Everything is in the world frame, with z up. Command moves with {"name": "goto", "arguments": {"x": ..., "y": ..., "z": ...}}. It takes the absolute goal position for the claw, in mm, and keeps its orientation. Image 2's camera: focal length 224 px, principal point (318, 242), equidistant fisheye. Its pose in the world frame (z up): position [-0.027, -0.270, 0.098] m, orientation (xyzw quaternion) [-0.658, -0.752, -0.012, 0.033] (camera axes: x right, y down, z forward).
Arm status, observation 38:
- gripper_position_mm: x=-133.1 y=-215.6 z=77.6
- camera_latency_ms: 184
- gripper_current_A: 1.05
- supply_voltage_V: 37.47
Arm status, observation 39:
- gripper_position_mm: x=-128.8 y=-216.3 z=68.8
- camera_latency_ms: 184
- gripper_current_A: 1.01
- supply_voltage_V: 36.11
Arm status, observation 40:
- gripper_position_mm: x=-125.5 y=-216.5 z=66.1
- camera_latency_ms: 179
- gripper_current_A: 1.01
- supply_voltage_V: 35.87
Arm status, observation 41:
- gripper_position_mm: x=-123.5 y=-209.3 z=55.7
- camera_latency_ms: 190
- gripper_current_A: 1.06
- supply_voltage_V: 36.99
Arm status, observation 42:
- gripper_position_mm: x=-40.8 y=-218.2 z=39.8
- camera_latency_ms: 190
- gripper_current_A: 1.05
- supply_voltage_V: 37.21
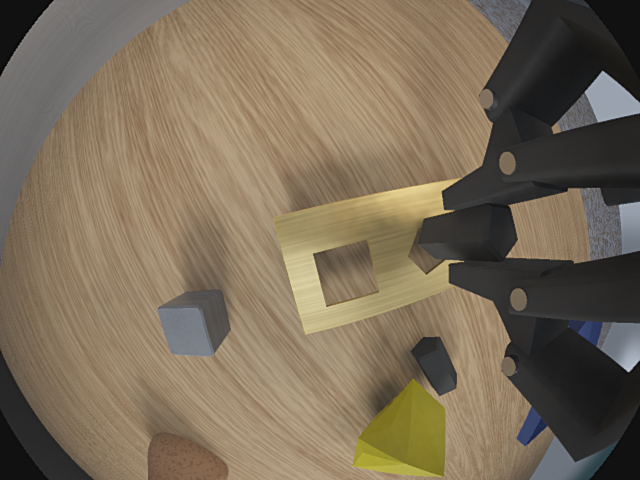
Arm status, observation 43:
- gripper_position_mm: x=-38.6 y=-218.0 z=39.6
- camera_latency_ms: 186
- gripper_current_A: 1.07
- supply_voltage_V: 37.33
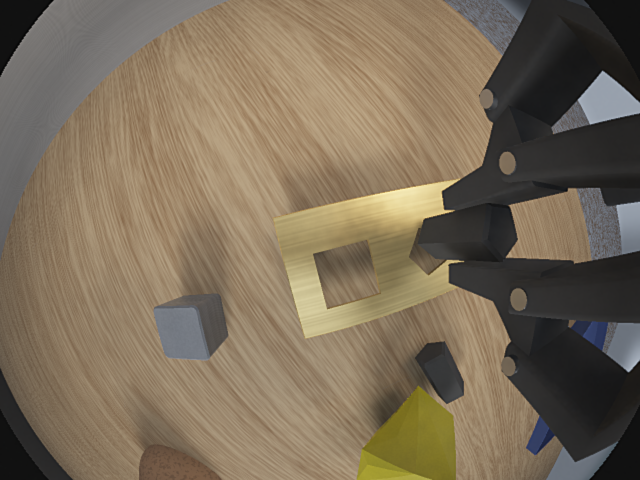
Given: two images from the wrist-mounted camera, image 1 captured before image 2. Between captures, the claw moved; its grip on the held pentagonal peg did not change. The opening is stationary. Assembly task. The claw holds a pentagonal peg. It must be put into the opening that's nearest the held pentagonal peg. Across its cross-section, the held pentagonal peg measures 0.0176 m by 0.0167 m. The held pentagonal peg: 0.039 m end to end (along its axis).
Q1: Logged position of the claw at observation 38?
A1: x=-133.1 y=-215.6 z=77.6

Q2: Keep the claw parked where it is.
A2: {"name": "goto", "arguments": {"x": -38.6, "y": -218.0, "z": 39.6}}

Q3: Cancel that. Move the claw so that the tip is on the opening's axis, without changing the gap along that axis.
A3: {"name": "goto", "arguments": {"x": -32.9, "y": -218.8, "z": 39.6}}
